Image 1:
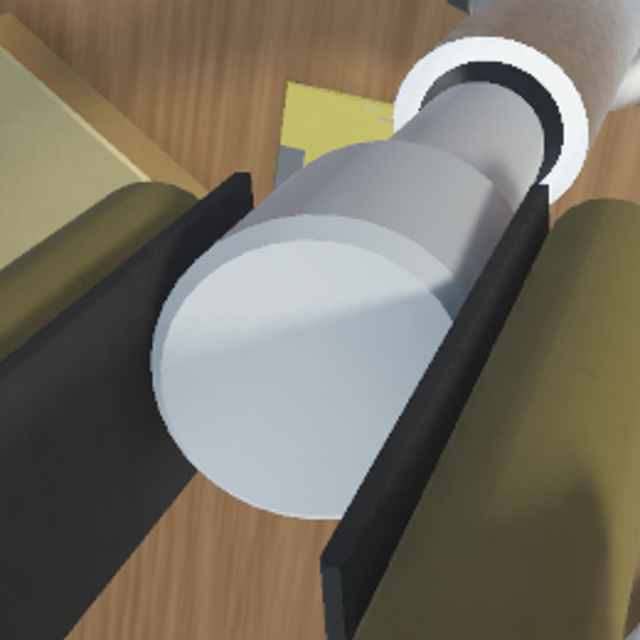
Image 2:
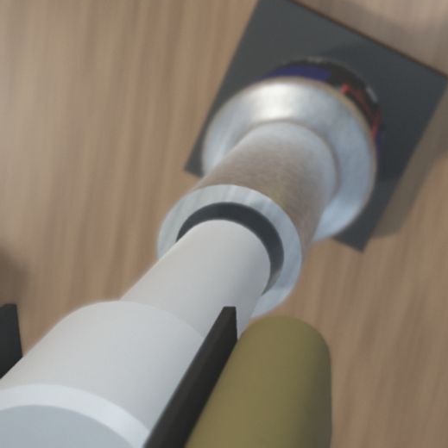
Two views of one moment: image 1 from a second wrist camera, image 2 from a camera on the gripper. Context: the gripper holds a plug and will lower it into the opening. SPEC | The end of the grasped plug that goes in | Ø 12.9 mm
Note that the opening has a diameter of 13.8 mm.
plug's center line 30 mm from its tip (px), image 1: [365, 308]
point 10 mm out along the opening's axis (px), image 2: [207, 286]

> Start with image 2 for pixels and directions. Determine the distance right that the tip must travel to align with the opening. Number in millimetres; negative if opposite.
0
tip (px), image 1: [479, 144]
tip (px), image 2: [223, 263]
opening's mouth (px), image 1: [490, 129]
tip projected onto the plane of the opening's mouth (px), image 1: [489, 130]
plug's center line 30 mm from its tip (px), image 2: [107, 426]
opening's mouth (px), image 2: [229, 253]
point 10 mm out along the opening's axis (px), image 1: [455, 177]

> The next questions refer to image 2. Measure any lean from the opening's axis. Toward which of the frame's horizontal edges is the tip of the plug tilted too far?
Toward the top edge

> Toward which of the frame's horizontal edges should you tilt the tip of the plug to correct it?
Toward the bottom edge
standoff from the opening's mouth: 3 mm
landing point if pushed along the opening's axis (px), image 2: [230, 253]

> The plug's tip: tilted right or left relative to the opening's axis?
right

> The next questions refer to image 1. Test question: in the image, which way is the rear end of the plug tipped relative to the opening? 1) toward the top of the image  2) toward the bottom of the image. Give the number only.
1

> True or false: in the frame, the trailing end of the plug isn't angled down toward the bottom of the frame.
True
